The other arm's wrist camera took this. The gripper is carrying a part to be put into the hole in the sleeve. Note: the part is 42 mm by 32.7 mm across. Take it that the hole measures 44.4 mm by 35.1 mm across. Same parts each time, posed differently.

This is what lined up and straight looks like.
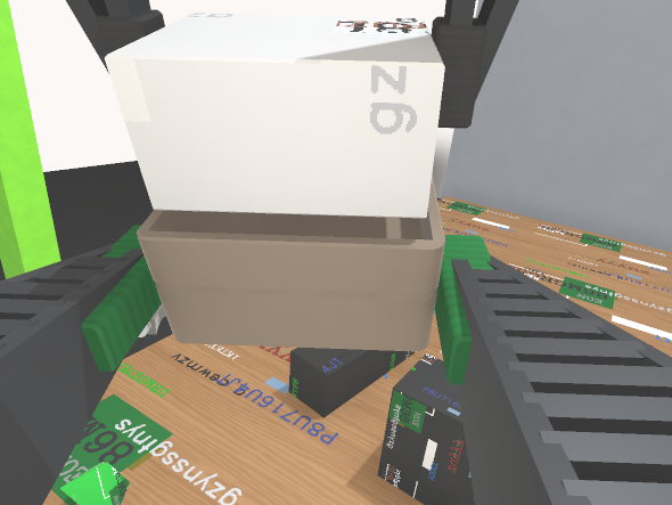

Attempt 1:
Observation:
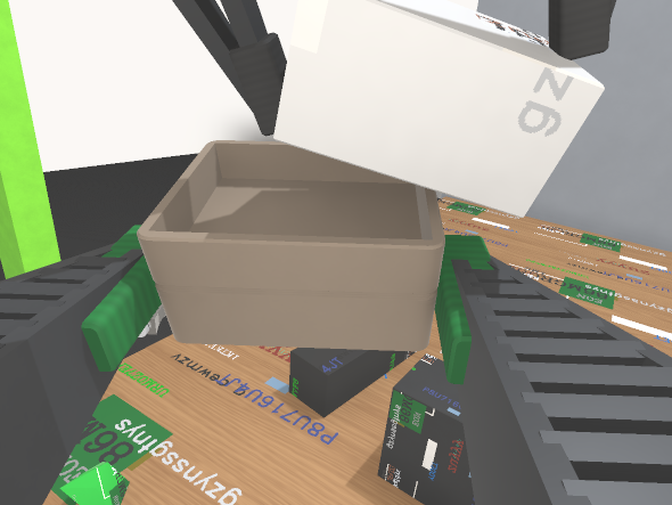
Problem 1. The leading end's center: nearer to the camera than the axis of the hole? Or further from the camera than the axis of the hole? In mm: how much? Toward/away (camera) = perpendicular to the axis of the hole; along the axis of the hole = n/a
Further, 5.0 mm
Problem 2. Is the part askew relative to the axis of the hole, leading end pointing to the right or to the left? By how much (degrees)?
Left, 16.1 degrees
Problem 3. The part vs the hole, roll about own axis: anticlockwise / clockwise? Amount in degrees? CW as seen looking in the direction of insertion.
Clockwise, 1.8 degrees
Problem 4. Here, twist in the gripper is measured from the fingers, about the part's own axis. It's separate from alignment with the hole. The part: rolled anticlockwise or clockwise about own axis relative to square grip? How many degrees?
0.0 degrees
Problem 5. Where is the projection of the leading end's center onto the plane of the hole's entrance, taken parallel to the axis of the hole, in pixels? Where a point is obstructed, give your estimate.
(400, 172)

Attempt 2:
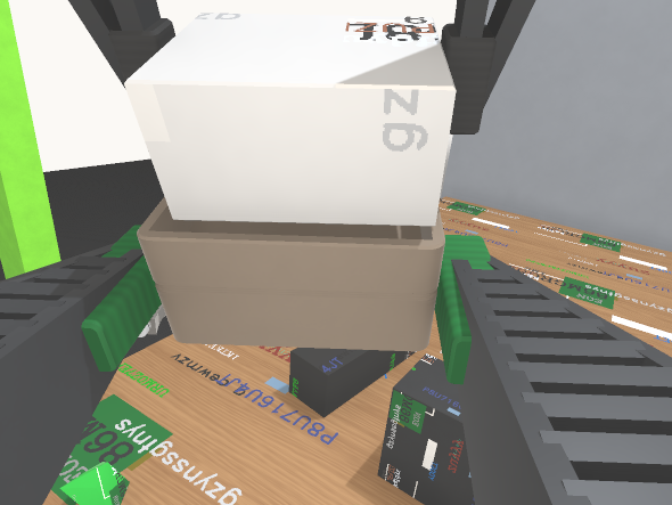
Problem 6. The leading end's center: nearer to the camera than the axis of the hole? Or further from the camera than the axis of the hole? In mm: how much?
Further, 1.3 mm
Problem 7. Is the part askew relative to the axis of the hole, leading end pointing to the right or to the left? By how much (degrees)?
Right, 1.0 degrees
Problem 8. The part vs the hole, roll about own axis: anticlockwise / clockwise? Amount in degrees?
Anticlockwise, 0.4 degrees
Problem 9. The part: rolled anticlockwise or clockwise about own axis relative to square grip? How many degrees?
0.0 degrees
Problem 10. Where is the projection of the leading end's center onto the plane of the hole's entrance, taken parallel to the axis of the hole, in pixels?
(315, 179)

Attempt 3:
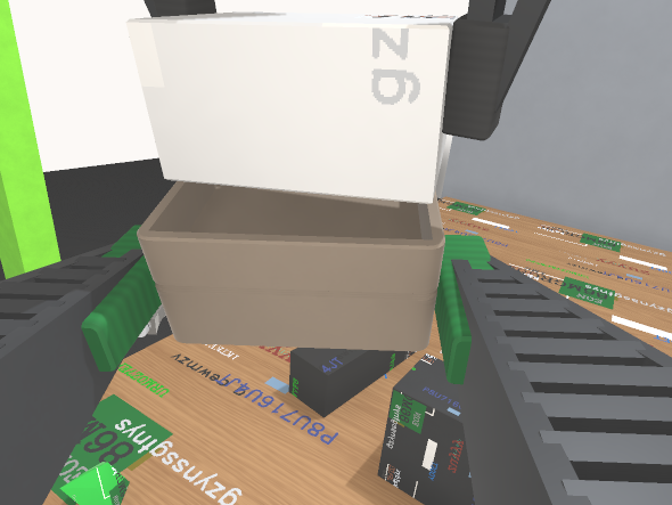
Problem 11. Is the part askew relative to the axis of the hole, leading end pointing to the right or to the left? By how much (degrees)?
Left, 0.2 degrees
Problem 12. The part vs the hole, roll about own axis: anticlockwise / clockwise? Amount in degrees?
Clockwise, 10.5 degrees
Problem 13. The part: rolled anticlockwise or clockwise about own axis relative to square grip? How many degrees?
Anticlockwise, 13.1 degrees
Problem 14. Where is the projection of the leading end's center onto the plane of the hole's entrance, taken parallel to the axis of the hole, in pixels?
(323, 183)

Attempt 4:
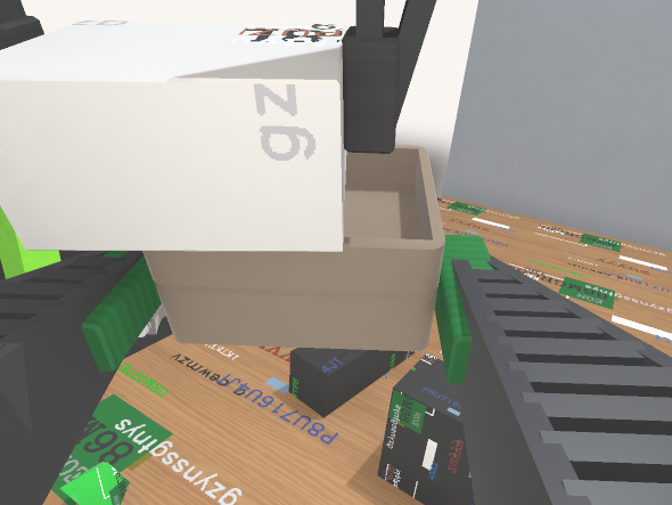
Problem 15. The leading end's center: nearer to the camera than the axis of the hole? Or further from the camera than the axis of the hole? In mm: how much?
Nearer, 7.1 mm
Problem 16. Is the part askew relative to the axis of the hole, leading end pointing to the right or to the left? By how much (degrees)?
0.0 degrees
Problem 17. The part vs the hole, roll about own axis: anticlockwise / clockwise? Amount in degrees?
Anticlockwise, 2.7 degrees
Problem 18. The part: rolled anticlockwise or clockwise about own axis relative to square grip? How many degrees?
Anticlockwise, 4.6 degrees
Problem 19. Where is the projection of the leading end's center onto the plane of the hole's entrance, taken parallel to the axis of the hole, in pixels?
(220, 210)
